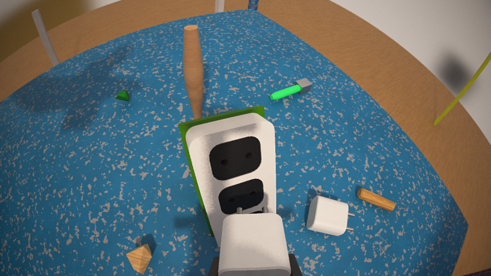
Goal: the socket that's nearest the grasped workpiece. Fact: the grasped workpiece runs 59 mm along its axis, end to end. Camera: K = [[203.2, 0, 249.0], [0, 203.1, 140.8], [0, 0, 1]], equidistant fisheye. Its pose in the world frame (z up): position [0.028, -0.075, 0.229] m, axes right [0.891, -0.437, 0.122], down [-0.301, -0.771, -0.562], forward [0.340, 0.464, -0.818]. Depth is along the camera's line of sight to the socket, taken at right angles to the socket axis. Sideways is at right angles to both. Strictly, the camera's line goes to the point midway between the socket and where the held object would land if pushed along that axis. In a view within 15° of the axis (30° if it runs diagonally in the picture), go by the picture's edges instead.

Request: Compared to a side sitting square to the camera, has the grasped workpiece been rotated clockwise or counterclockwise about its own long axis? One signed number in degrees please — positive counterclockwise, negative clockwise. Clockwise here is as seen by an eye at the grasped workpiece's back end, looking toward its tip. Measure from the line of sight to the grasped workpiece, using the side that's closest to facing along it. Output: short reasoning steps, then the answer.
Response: Across its tip, its midline runs from (236, 208) to (267, 207)
Square to the camera, that would run from (236, 208) to (267, 207)
So it's rolled about 0°
=> 0

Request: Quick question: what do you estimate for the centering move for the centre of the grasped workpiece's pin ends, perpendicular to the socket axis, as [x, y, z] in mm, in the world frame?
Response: [-1.3, -1.8, -3.1]

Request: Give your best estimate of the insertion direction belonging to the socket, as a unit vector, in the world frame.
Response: [0.06, 0.86, -0.51]

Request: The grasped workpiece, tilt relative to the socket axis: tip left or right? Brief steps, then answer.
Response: Tip at (252, 208)
50 mm back along its center line: (254, 266)
If it were straight, that would be at (284, 259)
The difference has a component of 29.4 px left
At about 1.69 px/mm, that's 29.4 / 1.69 = 17.4 mm
Its back end leans asin(17.4 / 50) = 20° that way, so its tip points right
=> right

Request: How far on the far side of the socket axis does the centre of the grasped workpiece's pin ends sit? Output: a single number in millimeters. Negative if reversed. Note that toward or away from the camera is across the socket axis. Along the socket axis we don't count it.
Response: -3.2
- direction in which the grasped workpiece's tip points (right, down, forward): [-0.02, -0.44, 0.90]
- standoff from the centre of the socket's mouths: 18.9 mm
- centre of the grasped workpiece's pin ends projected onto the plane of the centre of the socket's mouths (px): (243, 193)
